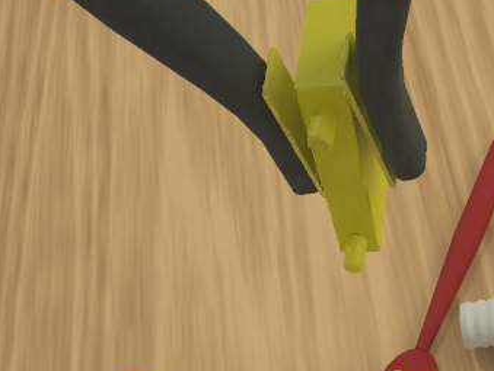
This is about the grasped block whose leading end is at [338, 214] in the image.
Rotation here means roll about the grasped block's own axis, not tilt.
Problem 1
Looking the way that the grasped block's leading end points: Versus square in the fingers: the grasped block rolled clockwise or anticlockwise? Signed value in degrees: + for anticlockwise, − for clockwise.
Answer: +10
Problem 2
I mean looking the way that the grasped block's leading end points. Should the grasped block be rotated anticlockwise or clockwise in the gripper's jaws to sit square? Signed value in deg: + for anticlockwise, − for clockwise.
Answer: -10
